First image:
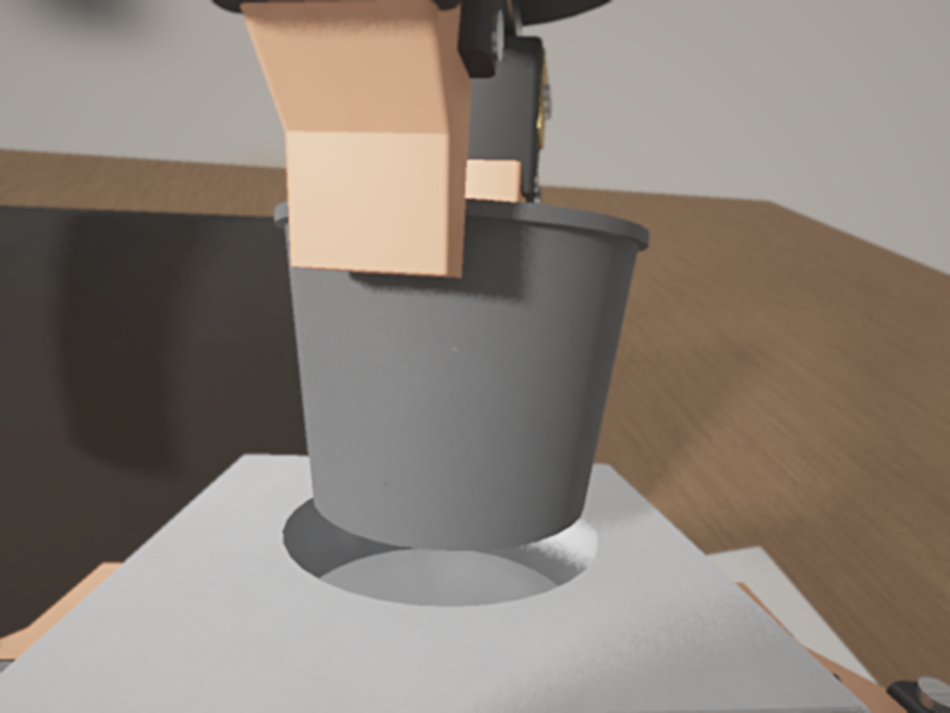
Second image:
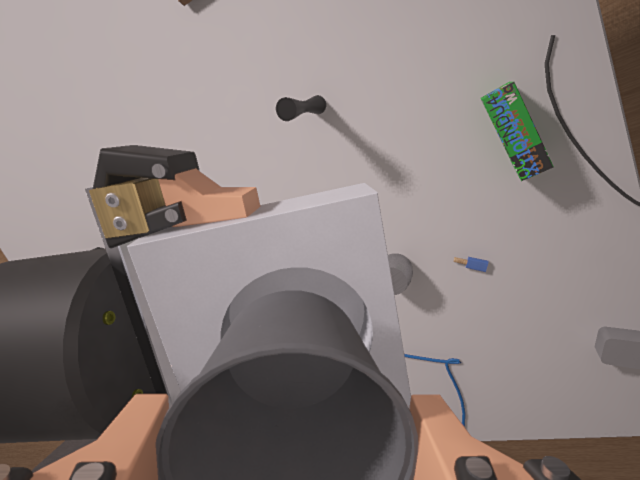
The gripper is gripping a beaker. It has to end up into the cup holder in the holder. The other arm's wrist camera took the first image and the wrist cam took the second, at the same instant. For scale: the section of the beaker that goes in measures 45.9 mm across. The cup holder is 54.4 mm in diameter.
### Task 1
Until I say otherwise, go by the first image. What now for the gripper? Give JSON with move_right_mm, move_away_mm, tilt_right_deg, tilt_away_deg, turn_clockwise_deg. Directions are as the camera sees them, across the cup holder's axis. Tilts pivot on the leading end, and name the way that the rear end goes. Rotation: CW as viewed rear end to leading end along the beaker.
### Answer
{"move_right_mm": -0.9, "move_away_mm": 2.1, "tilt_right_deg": 0, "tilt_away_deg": 0, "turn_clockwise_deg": 0}

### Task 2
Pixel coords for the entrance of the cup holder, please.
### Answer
[443, 521]

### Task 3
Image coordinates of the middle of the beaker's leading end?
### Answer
[450, 490]

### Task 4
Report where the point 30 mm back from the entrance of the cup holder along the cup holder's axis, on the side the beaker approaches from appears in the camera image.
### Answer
[452, 355]

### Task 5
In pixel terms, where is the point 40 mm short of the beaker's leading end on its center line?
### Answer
[463, 258]

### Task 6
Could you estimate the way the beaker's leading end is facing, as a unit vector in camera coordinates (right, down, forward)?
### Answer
[-0.06, 0.99, 0.09]

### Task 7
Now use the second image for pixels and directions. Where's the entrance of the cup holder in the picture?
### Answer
[297, 338]

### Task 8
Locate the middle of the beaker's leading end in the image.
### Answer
[292, 352]

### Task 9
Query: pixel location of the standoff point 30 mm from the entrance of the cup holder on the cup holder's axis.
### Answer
[298, 395]

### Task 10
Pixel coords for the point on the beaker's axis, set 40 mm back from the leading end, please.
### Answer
[290, 447]

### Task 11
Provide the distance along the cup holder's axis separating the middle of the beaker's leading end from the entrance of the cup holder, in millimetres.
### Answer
6.5 mm

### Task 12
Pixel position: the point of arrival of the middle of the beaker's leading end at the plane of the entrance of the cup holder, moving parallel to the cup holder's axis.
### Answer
[292, 342]

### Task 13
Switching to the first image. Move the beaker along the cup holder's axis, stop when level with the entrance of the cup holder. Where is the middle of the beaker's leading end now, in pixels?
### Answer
[448, 526]
